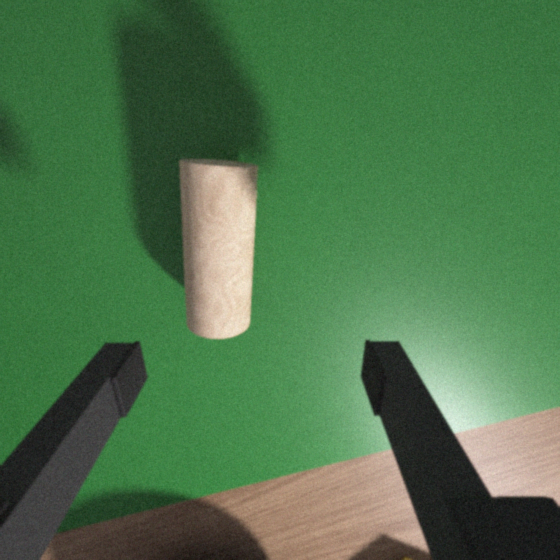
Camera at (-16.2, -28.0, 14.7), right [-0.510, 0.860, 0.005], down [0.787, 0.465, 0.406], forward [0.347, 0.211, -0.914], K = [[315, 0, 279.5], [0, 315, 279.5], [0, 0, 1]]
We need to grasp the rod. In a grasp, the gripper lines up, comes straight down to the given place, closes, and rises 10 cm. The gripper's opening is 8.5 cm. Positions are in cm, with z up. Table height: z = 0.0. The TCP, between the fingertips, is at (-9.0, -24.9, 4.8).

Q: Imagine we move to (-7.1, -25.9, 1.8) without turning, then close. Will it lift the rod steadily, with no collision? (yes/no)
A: no

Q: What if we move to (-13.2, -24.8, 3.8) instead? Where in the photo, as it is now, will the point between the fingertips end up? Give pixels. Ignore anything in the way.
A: (312, 264)

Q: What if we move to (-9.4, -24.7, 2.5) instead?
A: (263, 322)

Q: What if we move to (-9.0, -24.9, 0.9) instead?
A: (259, 309)

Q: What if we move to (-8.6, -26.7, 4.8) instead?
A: (205, 346)

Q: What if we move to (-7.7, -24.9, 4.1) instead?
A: (239, 370)
